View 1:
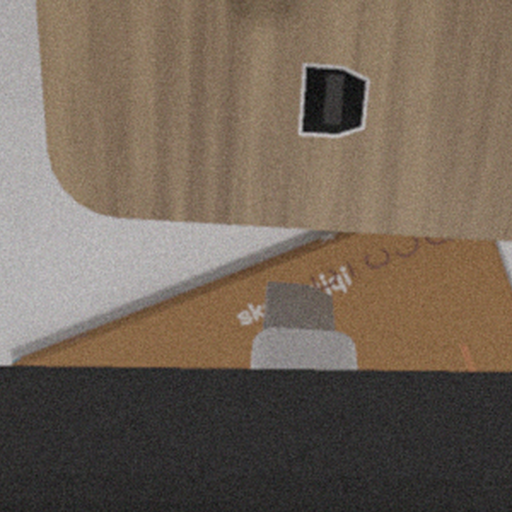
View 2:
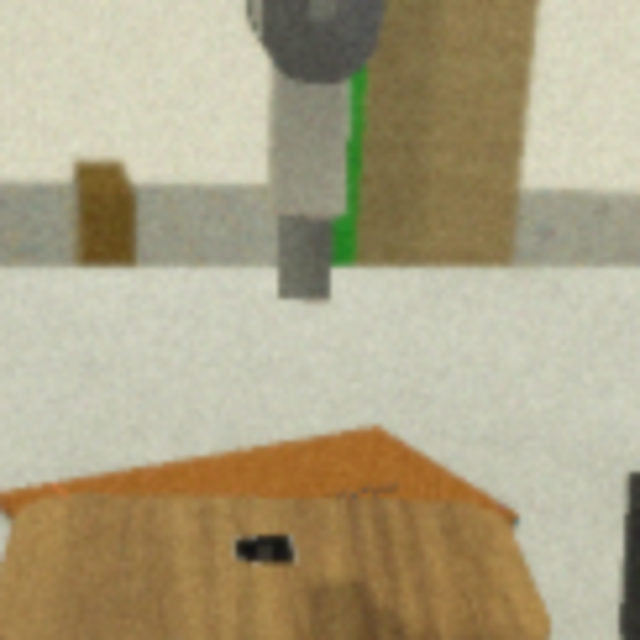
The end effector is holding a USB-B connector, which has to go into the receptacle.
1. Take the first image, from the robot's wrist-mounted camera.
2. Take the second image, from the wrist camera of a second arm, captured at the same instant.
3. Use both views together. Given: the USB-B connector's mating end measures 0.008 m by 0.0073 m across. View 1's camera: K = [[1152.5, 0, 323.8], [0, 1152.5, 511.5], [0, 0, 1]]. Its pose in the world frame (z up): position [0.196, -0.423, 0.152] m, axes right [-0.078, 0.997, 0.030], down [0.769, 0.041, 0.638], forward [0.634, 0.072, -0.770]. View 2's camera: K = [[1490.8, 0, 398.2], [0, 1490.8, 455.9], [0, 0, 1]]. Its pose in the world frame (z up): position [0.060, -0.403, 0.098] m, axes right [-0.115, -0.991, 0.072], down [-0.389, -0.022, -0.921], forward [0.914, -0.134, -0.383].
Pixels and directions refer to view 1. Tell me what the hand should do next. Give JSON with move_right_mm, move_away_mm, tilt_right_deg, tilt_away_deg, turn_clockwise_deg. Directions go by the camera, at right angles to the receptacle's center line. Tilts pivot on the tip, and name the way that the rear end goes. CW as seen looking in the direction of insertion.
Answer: {"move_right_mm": 5.9, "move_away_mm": -11.0, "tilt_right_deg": -1, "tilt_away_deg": -3, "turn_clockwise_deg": -2}
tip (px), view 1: (296,313)
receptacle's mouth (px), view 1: (334,101)
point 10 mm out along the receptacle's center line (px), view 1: (337,131)
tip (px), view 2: (303,293)
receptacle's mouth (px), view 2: (264,549)
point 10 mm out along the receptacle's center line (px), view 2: (267,484)
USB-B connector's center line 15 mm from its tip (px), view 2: (305,186)
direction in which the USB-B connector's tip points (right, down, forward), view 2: [-0.05, 0.94, 0.33]
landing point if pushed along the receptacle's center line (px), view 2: (292,515)
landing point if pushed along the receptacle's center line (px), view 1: (293,185)
